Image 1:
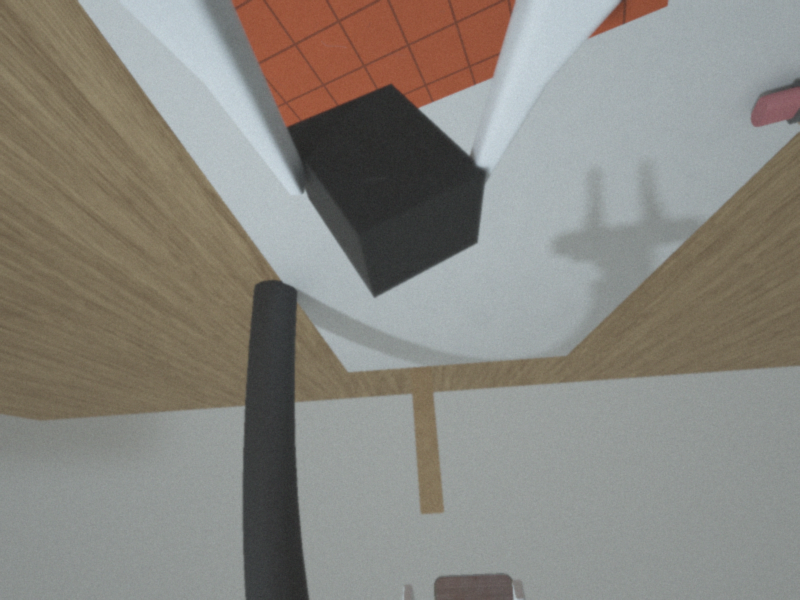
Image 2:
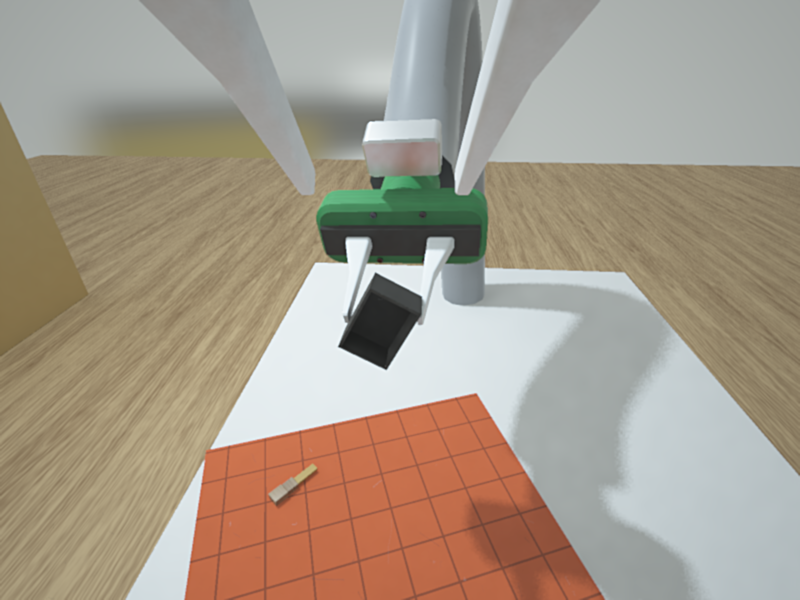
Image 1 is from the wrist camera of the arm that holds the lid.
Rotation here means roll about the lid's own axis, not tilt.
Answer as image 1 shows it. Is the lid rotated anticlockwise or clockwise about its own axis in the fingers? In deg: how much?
30° anticlockwise
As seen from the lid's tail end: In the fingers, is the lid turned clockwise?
No
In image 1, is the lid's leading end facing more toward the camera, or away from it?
Away
